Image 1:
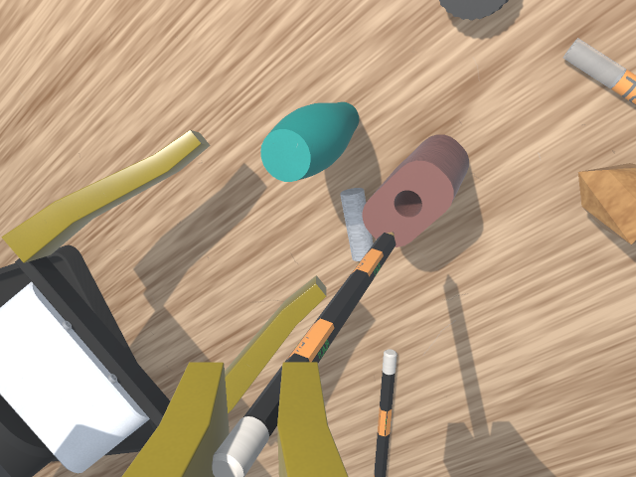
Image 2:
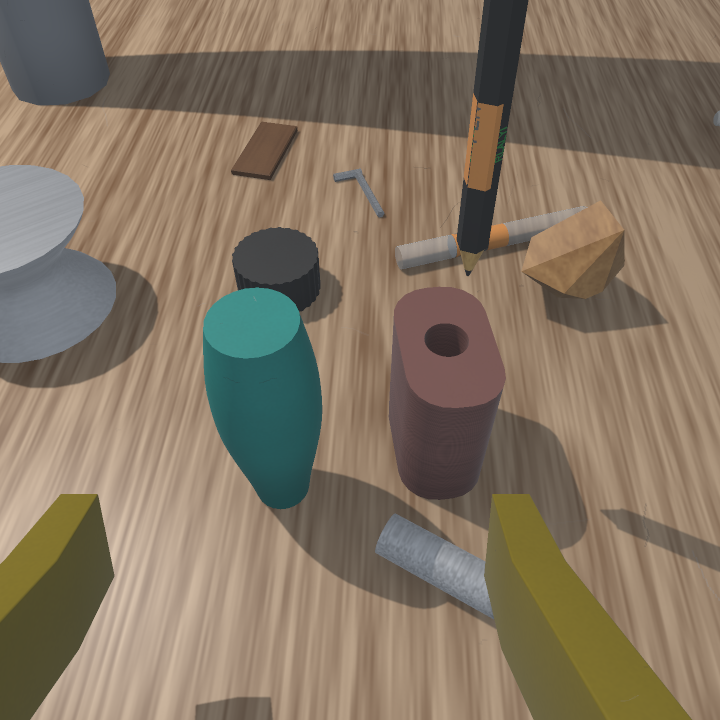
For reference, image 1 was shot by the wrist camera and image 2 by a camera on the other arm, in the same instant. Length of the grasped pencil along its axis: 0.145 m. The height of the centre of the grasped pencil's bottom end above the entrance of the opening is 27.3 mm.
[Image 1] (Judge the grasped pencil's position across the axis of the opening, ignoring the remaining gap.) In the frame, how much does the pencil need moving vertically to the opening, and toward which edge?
3.4 mm, toward the top edge
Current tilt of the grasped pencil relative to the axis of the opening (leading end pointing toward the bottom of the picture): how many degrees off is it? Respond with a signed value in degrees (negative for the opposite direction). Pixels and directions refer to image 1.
1.4
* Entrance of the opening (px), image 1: (408, 203)
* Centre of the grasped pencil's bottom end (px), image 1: (392, 232)
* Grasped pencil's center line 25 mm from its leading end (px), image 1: (377, 255)
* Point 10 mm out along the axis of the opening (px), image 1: (403, 211)
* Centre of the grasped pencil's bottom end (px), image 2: (467, 275)
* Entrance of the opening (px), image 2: (446, 339)
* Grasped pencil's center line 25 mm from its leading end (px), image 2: (479, 192)
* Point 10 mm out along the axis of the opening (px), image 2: (450, 315)
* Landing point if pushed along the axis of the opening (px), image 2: (455, 345)
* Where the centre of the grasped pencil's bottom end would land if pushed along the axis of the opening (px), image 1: (407, 210)
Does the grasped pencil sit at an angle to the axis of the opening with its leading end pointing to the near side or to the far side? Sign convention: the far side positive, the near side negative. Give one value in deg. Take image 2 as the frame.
-0.7
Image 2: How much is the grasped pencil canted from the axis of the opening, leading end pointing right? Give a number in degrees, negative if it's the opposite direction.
1.2
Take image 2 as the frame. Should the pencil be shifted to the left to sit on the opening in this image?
Yes
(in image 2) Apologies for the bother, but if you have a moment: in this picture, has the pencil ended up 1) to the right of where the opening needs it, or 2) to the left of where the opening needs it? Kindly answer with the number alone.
1
